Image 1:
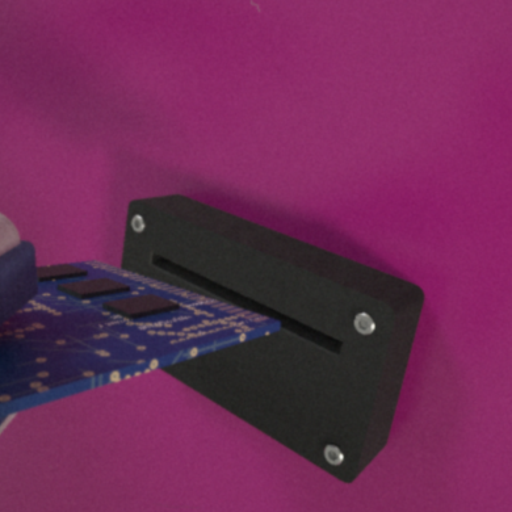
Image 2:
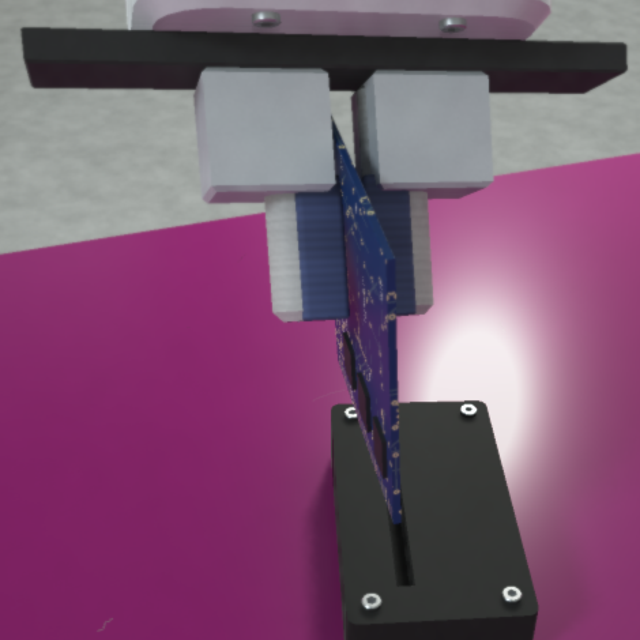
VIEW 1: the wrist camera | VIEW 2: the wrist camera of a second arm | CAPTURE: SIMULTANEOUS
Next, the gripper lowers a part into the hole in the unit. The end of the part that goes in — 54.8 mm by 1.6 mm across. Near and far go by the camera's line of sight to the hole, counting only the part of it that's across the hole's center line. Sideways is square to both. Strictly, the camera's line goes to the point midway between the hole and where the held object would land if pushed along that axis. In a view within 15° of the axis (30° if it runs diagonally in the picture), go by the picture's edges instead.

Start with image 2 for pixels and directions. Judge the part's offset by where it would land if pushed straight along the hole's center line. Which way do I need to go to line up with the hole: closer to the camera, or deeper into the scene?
Deeper into the scene.
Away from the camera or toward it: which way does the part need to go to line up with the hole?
away
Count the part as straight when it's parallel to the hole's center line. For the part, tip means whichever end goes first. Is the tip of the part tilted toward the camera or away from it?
away
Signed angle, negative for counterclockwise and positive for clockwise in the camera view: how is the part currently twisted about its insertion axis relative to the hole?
-9°
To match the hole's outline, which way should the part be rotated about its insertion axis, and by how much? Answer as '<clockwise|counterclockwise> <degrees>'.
clockwise 9
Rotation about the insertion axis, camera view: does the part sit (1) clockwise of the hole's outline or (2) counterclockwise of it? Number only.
2
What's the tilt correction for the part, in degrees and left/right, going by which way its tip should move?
3° left
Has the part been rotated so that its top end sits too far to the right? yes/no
no
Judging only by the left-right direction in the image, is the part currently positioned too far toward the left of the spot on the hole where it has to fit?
Yes
